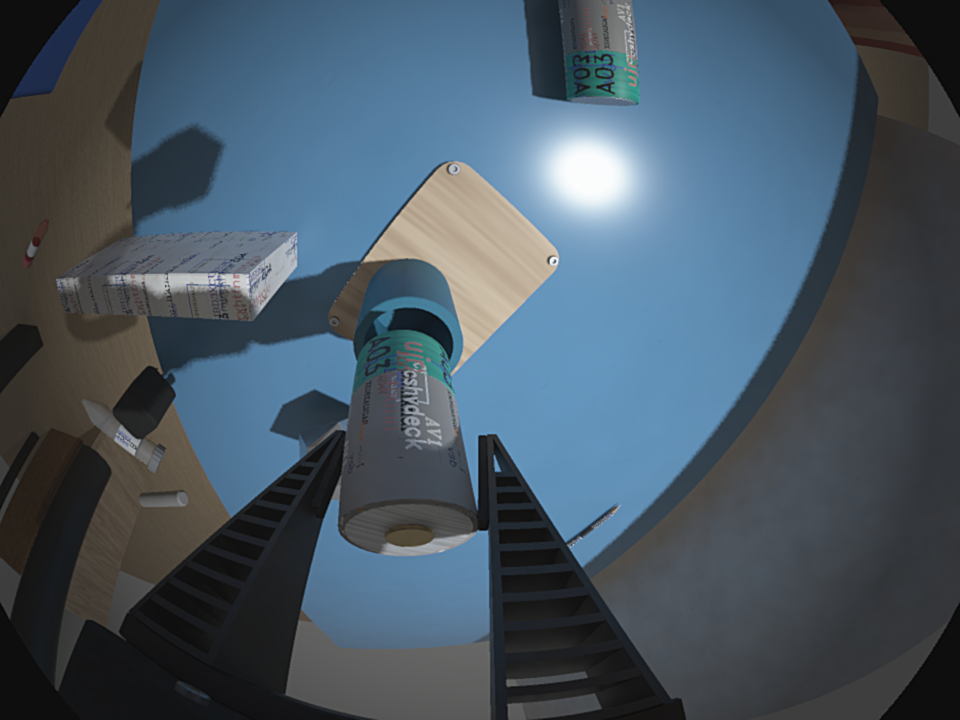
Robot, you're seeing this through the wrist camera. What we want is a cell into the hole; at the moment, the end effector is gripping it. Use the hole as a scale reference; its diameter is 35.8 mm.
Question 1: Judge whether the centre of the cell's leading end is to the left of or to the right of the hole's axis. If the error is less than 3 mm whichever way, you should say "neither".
neither

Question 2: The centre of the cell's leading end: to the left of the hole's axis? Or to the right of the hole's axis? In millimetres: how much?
2.2 mm left

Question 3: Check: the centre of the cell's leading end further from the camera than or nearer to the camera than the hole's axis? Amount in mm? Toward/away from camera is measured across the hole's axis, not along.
1.1 mm nearer

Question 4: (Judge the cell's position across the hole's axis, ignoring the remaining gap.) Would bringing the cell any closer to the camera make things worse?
Yes

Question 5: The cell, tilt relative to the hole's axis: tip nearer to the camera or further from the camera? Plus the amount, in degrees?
2 deg nearer

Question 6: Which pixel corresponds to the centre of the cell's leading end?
(402, 369)

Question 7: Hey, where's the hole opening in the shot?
(408, 348)

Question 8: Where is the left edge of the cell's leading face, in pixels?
(357, 369)

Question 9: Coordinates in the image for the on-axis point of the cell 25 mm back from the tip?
(403, 421)

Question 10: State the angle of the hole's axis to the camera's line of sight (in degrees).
33

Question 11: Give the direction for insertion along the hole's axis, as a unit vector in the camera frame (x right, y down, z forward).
[-0.19, -0.57, 0.80]

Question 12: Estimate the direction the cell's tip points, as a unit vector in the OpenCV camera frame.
[-0.18, -0.60, 0.78]

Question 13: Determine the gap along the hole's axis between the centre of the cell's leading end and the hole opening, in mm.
15.1

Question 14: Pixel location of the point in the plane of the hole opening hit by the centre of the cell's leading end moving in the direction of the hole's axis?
(402, 346)
